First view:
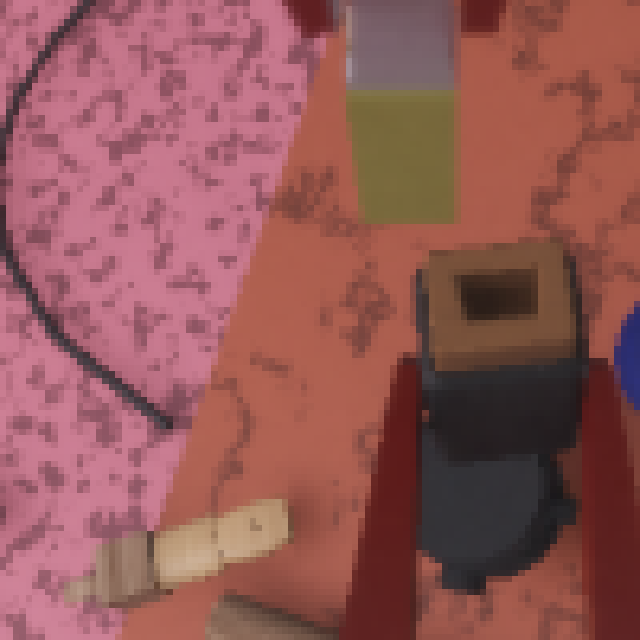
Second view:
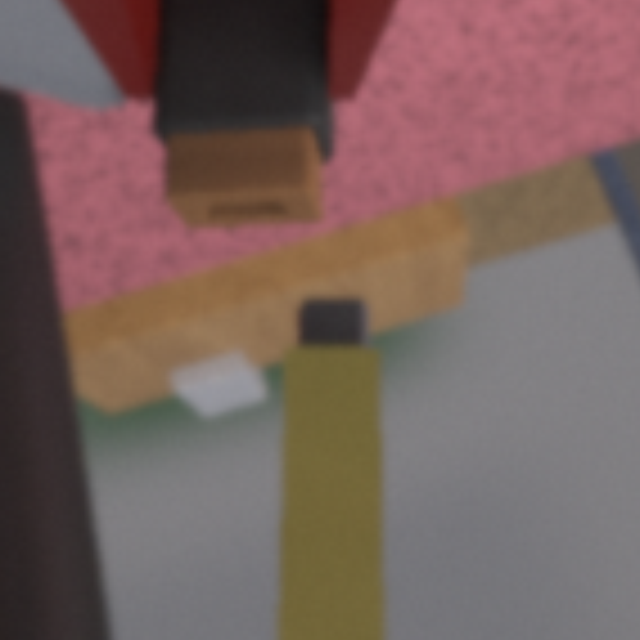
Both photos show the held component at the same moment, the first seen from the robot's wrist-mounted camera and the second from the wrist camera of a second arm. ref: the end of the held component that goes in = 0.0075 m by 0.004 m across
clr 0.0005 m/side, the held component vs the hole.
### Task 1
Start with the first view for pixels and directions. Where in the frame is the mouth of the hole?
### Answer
x=499, y=293
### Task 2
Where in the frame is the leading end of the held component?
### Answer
x=412, y=202
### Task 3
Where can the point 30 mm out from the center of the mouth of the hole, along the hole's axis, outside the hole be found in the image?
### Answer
x=497, y=173
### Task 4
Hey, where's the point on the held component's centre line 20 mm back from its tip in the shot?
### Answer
x=406, y=121
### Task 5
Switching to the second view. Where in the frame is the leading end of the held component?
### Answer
x=333, y=301
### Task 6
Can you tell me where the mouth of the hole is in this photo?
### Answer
x=245, y=212
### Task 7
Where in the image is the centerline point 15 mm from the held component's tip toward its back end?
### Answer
x=332, y=457
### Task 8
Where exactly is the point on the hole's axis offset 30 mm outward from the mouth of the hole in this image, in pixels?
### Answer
x=241, y=540
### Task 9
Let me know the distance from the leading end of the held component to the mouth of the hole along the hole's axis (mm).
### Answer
7.6
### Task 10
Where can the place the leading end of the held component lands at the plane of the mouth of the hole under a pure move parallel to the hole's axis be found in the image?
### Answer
x=332, y=229
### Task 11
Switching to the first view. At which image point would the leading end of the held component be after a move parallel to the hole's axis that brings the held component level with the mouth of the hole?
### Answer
x=416, y=230
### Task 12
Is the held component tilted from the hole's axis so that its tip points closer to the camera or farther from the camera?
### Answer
Farther
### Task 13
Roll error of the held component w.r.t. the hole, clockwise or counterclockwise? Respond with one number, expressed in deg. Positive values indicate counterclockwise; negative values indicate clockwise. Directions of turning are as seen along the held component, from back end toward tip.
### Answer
-6
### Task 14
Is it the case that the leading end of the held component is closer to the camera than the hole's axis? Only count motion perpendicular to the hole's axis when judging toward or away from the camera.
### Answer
No
